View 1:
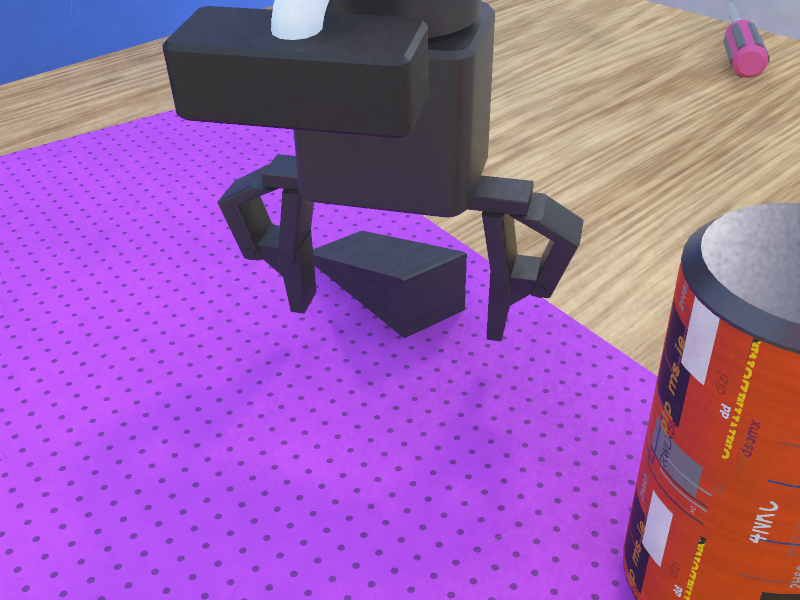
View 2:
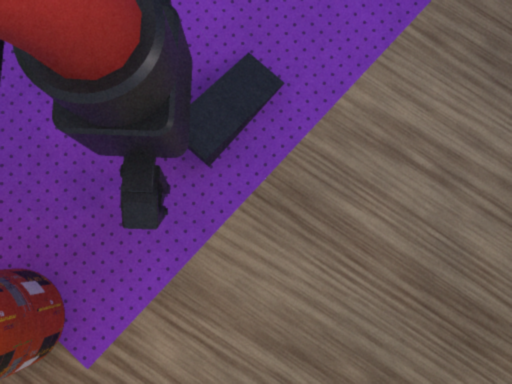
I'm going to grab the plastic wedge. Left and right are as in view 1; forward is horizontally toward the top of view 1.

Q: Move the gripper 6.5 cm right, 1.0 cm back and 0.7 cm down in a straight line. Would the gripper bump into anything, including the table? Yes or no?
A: Yes
